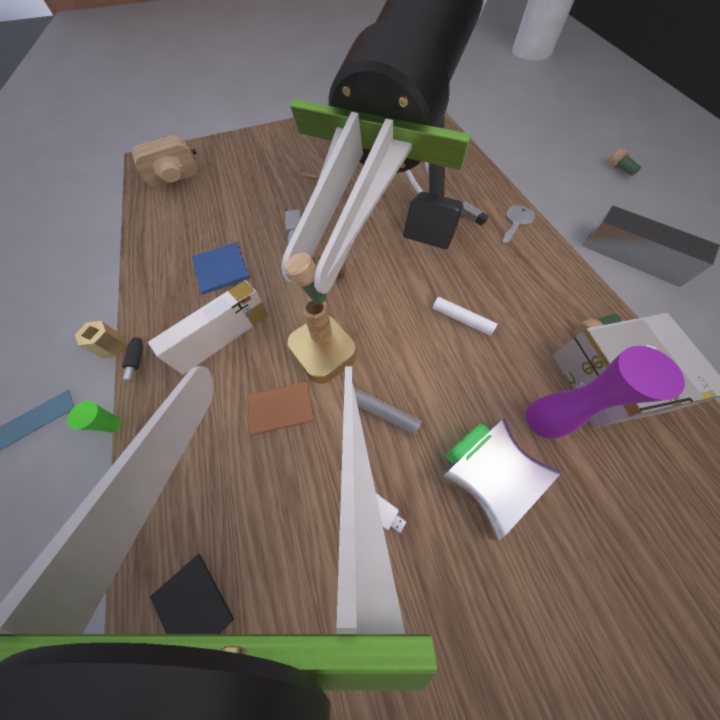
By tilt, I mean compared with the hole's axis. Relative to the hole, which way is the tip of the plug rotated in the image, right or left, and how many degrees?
Right, 15.2 degrees

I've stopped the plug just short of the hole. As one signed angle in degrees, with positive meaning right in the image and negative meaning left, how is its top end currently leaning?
-15.2°

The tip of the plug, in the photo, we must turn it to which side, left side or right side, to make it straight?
left

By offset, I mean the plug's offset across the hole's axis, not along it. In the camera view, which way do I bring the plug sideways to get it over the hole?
To the left

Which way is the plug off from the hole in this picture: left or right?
right

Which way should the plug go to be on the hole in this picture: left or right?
left

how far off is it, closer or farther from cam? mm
closer, 3.7 mm

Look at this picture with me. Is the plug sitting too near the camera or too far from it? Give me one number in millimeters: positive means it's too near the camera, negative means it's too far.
+3.7 mm

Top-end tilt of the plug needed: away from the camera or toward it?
The top end needs tilting 6.4° toward the camera.
